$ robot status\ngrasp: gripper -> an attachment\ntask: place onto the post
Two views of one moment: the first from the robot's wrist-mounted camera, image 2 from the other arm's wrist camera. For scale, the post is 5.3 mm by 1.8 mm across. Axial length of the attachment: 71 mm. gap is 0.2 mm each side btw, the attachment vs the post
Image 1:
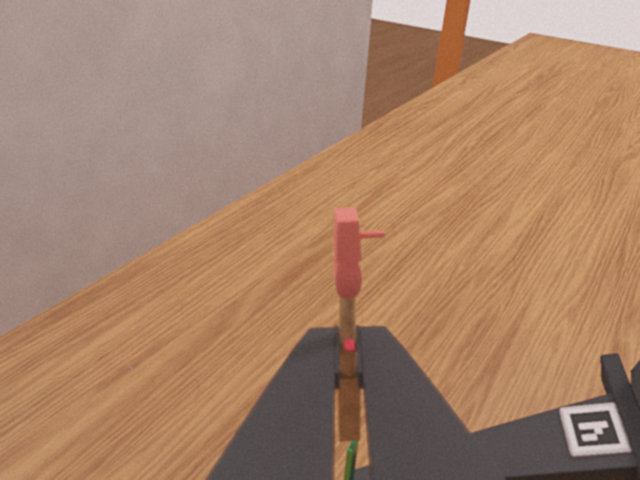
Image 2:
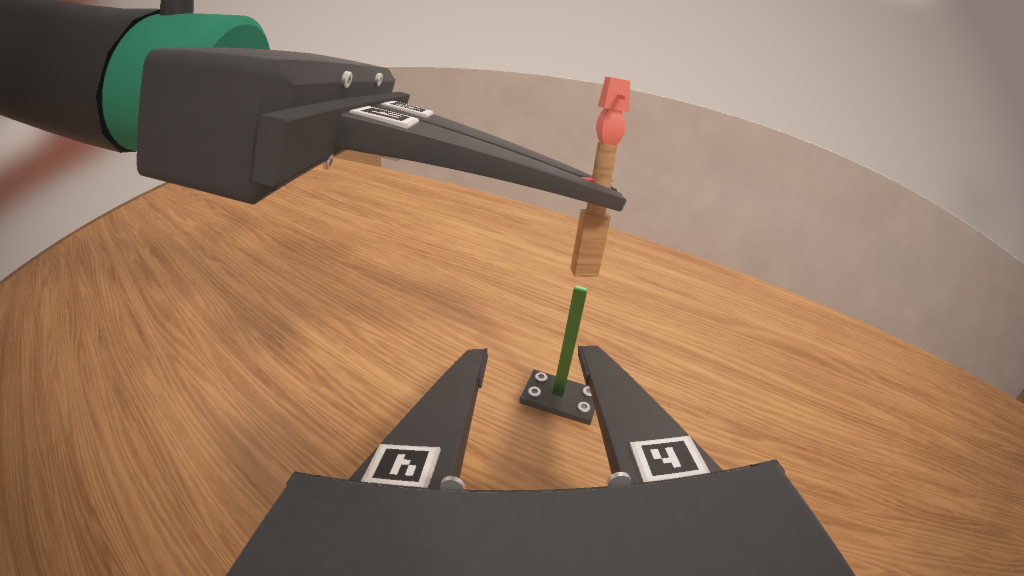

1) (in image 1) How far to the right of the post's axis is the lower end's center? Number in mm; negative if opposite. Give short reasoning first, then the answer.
Lower end at [348, 428], post at [353, 443]
Gap along the axis ≈ 5.3 mm
Pushed straight on, it lands at [346, 441]
Its miss has a component of 6.6 px to the left
Scale that way ≈ 3.38 px/mm
Offset = 6.6 / 3.38 = 2.0 mm
Answer: -2.0
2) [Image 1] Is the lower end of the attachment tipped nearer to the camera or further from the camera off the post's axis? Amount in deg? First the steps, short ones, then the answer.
If it were straight, the attachment would be seen about 41° from end-on
It's seen about 42° from end-on
Its upper end leans 42 - 41 = 1° further from the camera, so its lower end points nearer to the camera
Answer: Nearer, 1 degree
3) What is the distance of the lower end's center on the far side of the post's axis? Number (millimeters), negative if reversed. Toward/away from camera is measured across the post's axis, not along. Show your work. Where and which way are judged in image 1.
Image 1: lower end at [348, 428], post at [353, 443]
Image 2: lower end at [584, 273], post at [580, 287]
Let g be the gap along the axis, d the offset away from image 1's camera, and s the offset to the right in image 1
s ≈ -1.9 mm
In image 1 it looks 3.7 mm out along the axis: 0.63 g + 0.77 d + 0.01 s = 3.7
In image 2 it looks 0.1 mm across the axis (right is positive): 0.98 d + 0.18 s = 0.1
Solving: g = 5.4 mm, d = 0.5 mm
Answer: +0.5
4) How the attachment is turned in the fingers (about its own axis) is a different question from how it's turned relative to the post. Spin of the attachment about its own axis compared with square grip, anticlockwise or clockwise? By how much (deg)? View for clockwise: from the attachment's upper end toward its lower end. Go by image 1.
Anticlockwise, 4 degrees
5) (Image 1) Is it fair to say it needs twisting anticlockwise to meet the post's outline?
No
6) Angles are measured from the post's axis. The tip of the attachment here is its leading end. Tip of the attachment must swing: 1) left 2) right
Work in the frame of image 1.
1
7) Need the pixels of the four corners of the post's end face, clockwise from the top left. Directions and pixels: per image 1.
[354, 437], [357, 438], [351, 449], [348, 448]
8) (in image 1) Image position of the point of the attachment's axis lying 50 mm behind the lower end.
[347, 288]
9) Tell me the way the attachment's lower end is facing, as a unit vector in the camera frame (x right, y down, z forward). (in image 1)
[0.03, 0.87, 0.50]
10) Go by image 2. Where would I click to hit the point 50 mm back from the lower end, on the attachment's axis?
[608, 140]
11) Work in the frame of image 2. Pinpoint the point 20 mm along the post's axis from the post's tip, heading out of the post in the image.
[589, 241]
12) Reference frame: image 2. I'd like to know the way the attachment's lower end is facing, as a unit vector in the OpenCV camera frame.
[-0.09, 0.86, 0.51]
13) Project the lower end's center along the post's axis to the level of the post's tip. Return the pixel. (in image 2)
[581, 284]
